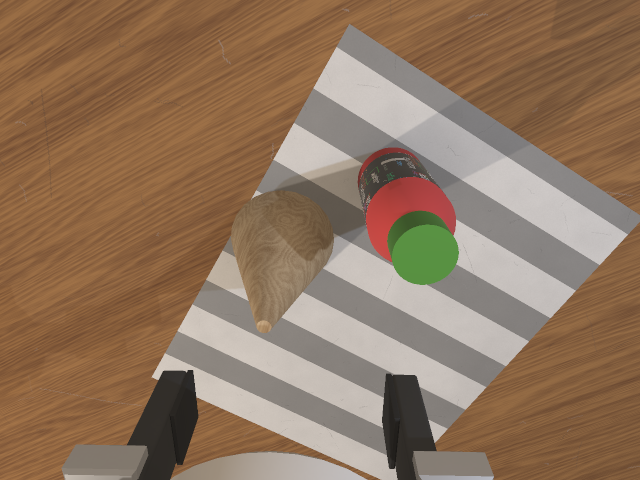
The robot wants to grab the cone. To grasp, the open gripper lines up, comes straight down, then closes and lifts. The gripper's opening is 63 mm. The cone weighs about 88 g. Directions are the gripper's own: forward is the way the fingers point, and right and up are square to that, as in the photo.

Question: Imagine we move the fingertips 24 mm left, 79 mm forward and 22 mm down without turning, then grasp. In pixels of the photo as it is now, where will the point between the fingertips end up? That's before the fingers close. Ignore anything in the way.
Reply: (254, 319)

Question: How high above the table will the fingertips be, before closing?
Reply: 89 mm

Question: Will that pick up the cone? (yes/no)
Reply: yes

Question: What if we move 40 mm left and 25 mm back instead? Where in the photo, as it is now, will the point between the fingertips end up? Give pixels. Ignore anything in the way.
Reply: (146, 453)

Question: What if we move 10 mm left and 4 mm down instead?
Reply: (259, 404)

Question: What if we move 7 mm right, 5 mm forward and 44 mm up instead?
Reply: (312, 274)

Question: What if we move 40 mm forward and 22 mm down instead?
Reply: (296, 370)

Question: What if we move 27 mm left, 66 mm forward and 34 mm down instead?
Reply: (245, 355)

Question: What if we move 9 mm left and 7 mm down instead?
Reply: (264, 411)
